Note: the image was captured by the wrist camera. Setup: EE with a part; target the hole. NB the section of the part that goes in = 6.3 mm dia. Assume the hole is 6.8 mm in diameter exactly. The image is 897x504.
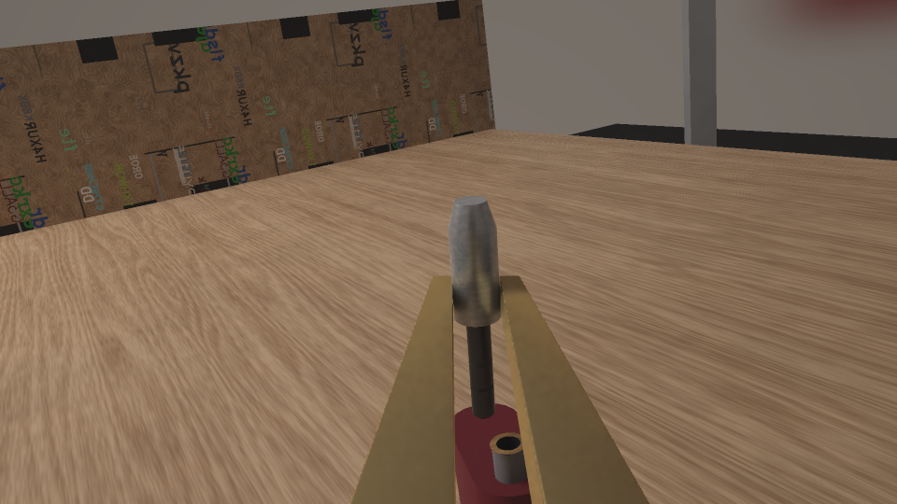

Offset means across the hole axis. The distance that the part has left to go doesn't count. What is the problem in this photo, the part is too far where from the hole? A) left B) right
A
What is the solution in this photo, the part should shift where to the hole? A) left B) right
B
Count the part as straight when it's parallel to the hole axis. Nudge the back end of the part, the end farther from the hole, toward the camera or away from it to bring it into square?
Away from it
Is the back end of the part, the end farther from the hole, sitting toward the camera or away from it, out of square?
Toward the camera
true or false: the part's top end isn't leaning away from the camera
true
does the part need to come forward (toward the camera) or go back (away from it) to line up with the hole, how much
forward, 2.0 mm
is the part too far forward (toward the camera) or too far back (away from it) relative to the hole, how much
too far back, 2.0 mm
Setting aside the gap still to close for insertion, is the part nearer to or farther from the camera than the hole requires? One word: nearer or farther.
farther
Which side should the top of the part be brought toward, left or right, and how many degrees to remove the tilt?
Left, 3°
